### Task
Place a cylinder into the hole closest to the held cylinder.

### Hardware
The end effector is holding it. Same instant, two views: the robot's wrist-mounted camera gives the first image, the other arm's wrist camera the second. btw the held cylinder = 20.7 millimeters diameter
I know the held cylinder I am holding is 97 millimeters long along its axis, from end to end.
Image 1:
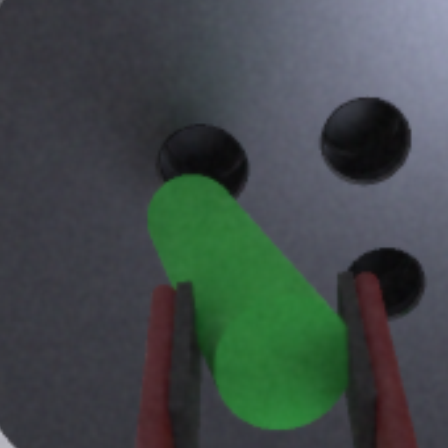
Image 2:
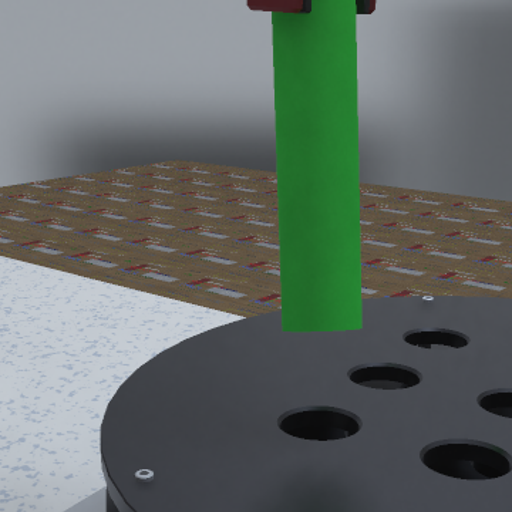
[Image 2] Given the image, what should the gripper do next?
Swing the cylinder's rear end 3° to the right and 15° nearer to the camera, pivoting on its tip. Move the cylinder 2.4 mm further from the camera. Then slide it straight in.
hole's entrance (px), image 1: (202, 168)
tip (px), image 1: (192, 219)
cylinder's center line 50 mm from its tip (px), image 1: (229, 277)
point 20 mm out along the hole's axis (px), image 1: (200, 200)
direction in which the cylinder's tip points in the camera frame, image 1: [-0.28, -0.35, 0.89]
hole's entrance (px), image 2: (319, 422)
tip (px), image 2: (322, 329)
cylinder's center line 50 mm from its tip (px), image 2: (316, 128)
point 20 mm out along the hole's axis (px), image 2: (321, 353)
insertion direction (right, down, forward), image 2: [0.00, 0.91, 0.41]
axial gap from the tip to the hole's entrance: 27.4 mm
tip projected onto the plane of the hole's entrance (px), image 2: (319, 425)
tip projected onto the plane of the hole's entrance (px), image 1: (195, 174)
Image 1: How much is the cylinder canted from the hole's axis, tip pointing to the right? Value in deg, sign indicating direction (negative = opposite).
-9
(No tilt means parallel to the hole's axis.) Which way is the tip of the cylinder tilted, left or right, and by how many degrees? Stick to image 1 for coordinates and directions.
Left, 9 degrees
